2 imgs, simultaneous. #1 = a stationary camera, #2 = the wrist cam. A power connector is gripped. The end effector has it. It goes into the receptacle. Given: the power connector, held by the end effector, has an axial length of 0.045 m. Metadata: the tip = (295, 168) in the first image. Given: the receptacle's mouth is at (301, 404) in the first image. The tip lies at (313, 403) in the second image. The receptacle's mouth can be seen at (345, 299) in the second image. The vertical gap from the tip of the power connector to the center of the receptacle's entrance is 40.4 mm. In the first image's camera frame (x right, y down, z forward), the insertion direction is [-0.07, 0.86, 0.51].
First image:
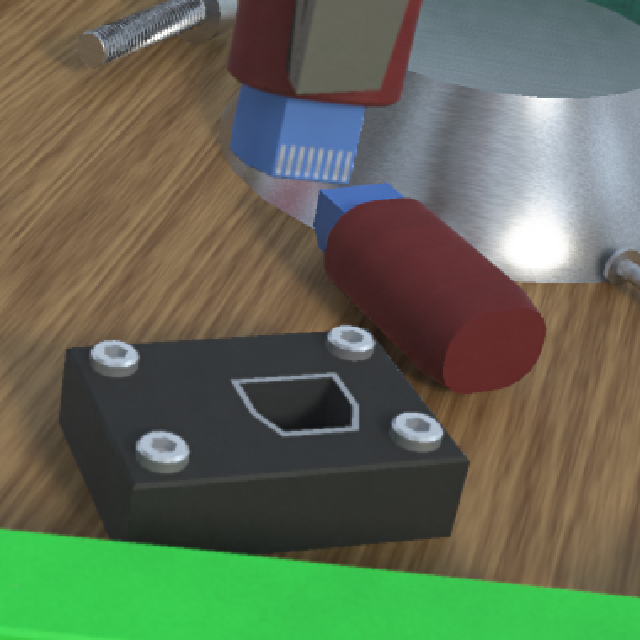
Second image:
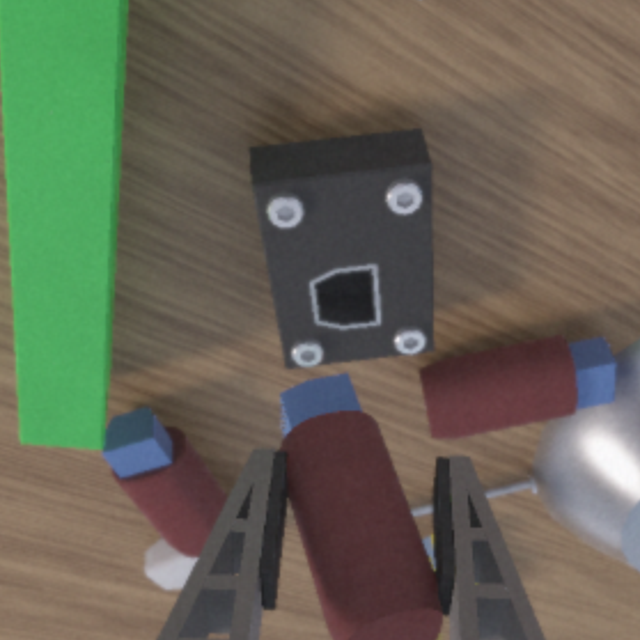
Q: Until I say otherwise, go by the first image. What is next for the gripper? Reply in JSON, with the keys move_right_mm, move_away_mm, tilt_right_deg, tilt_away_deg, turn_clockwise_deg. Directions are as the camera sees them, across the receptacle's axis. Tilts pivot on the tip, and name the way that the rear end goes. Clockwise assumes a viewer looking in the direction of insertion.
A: {"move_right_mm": 6.1, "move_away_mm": 12.6, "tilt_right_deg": -2, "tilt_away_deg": -12, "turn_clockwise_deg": -6}
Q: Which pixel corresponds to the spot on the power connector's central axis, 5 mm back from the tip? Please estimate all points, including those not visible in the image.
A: (303, 127)
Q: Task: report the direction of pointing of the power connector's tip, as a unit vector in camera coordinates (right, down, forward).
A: [-0.14, 0.93, 0.34]
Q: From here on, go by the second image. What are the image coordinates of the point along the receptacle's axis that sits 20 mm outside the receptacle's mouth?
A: (355, 364)
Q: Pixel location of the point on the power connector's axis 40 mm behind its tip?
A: (382, 607)
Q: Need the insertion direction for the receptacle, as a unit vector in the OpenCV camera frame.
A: [-0.13, -0.76, 0.63]
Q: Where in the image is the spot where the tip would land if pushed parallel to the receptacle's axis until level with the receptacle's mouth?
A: (298, 260)
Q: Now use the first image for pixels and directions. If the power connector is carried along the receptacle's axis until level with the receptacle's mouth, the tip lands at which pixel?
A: (246, 446)
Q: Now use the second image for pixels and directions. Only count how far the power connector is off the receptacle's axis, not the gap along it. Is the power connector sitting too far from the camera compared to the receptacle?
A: No
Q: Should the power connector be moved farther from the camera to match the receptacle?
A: Yes
